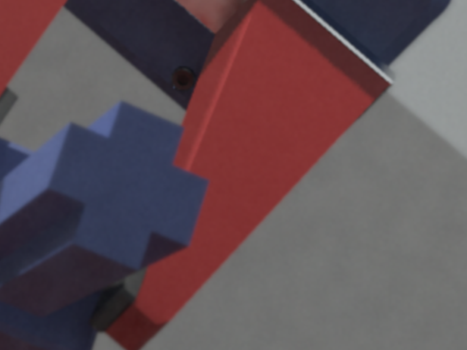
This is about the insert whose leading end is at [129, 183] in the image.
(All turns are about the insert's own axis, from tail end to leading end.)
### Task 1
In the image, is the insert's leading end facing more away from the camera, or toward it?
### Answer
Toward
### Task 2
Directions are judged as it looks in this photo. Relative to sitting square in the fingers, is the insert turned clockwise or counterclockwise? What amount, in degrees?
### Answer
Counterclockwise, 18°
